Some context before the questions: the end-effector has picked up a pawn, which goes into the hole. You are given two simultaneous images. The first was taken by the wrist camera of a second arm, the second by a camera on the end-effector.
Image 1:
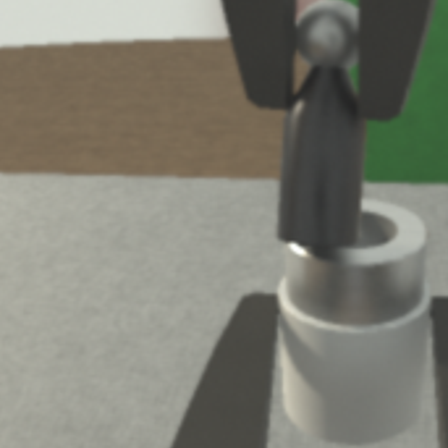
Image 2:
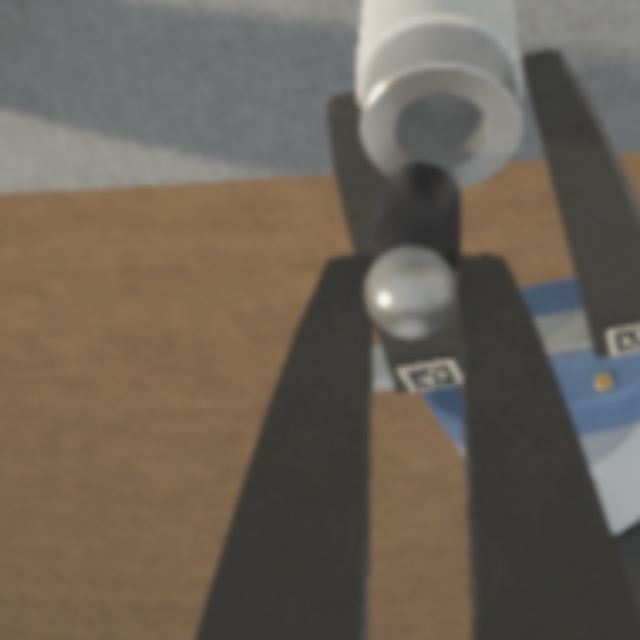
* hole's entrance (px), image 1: (356, 228)
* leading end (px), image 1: (317, 241)
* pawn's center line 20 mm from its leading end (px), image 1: (324, 134)
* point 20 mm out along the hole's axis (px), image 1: (357, 135)
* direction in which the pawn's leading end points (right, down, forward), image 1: [-0.07, 0.99, 0.09]
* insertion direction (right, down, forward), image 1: [-0.02, 0.90, 0.43]
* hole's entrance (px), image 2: (441, 131)
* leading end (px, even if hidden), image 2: (420, 200)
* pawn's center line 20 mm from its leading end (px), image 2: (415, 243)
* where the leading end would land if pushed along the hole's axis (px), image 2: (420, 188)
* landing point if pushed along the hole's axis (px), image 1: (317, 257)
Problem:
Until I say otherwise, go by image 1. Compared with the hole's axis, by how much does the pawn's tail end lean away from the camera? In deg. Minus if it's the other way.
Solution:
20
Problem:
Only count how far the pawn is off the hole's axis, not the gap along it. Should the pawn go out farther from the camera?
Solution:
Yes
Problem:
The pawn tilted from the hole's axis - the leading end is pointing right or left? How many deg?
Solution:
3 degrees left
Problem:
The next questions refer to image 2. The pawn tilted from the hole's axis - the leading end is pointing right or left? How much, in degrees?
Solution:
2 degrees right
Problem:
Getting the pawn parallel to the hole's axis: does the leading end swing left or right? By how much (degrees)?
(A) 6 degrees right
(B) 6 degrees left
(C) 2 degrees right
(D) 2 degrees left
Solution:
D
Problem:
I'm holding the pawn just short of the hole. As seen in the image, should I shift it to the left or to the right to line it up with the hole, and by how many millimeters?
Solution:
To the right, 4.0 mm
